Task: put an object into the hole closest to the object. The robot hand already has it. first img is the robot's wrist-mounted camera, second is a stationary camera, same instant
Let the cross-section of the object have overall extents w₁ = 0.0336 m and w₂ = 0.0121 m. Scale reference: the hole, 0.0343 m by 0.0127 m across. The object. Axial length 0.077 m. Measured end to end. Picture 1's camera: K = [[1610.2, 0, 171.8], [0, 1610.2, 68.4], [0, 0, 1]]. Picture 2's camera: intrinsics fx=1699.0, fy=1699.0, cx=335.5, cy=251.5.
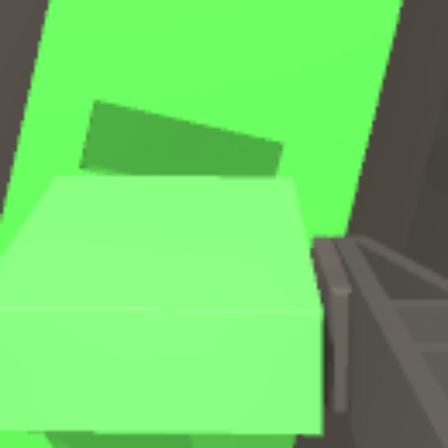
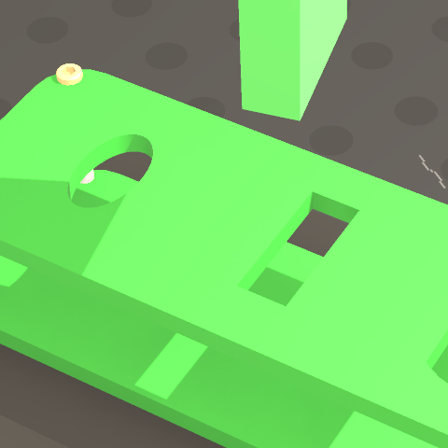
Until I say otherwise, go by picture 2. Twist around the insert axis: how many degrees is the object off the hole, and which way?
13°, counterclockwise
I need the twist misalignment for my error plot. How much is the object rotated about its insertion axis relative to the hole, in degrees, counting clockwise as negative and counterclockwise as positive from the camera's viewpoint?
13°
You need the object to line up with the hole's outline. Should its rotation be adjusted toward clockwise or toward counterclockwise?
It should be adjusted toward clockwise.
